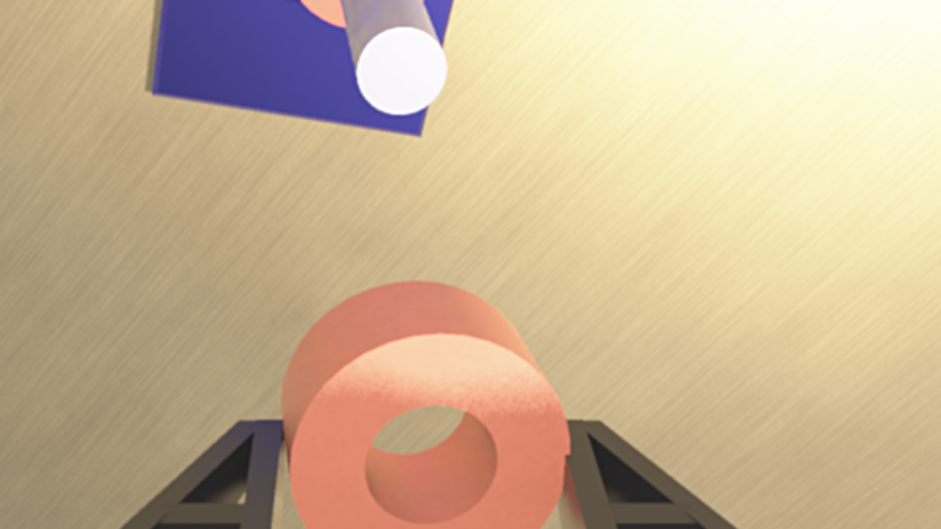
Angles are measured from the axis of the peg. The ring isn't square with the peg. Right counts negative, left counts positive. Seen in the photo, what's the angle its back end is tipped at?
-4°
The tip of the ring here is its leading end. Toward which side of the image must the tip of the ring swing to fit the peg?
Right
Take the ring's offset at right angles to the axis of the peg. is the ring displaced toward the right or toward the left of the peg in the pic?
toward the left
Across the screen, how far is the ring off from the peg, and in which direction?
7.4 mm to the left
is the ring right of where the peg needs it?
no
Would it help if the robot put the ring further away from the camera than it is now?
No
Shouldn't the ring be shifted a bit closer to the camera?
Yes
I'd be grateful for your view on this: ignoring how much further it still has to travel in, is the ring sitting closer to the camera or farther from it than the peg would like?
farther
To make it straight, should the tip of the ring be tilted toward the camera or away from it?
The tip should be tilted 9° toward the camera.
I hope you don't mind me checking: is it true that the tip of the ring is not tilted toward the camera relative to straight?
Yes
